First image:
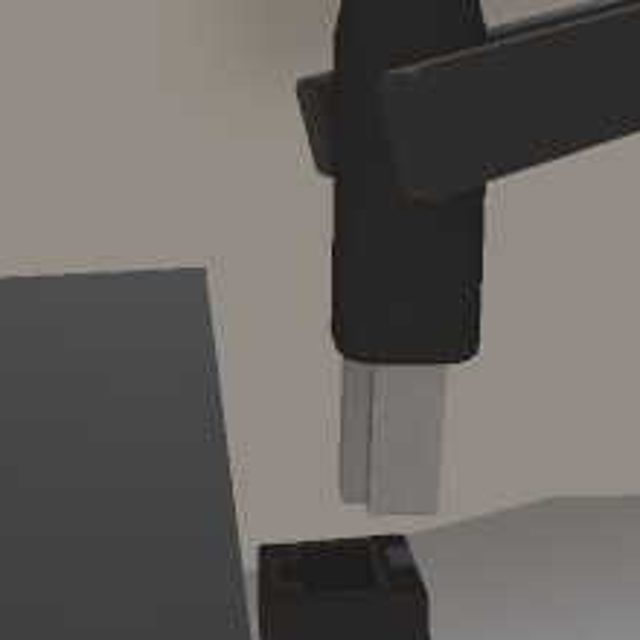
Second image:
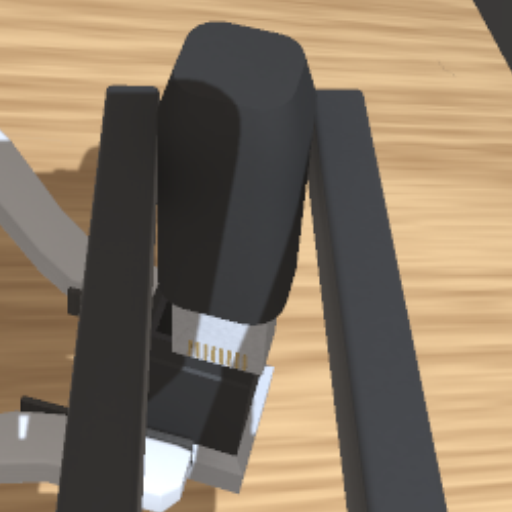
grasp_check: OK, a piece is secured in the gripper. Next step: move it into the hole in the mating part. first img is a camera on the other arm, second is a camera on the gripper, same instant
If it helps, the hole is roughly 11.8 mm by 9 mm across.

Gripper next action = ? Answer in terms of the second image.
Swing the piece's back end 4° to the right and 4° further from the camera, pivoting on its tip. Shift the piece 2.7 mm to the left and 6.7 mm further from the camera. Then slide it straight in.
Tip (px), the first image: (395, 493)
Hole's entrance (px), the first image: (337, 567)
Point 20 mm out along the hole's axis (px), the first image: (325, 366)
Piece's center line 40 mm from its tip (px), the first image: (407, 80)
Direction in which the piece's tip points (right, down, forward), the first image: [0.00, 0.99, 0.13]
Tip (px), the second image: (223, 342)
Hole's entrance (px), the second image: (206, 323)
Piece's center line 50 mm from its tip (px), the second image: (239, 67)
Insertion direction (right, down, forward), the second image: [-0.10, 0.75, 0.66]
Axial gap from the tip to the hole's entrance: 5.9 mm
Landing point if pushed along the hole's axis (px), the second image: (219, 369)
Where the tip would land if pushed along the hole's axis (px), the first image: (397, 548)

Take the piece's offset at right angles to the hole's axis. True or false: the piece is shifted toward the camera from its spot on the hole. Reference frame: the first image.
False

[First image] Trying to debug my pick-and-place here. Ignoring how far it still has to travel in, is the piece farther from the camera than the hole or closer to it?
Farther
